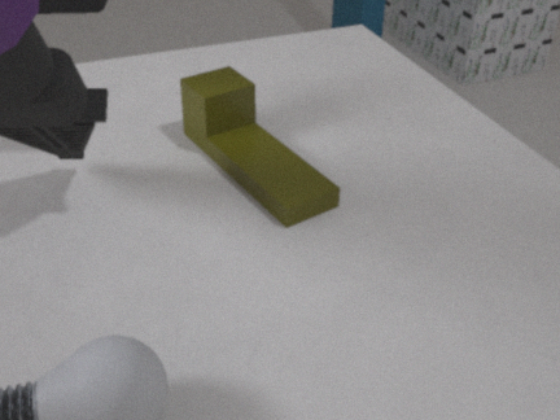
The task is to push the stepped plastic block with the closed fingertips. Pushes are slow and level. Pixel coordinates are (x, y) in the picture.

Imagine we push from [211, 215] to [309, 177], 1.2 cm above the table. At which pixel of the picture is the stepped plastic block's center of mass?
[241, 137]

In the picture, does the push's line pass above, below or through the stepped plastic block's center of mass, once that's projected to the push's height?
Below it

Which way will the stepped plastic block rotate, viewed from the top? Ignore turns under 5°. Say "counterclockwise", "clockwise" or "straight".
counterclockwise
